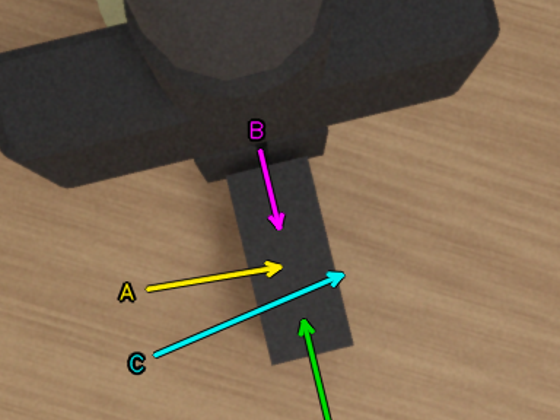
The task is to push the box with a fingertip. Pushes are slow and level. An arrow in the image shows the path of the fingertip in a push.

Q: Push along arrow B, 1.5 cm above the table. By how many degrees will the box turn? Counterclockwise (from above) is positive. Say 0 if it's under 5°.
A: 0

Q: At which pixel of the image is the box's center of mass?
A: (289, 266)
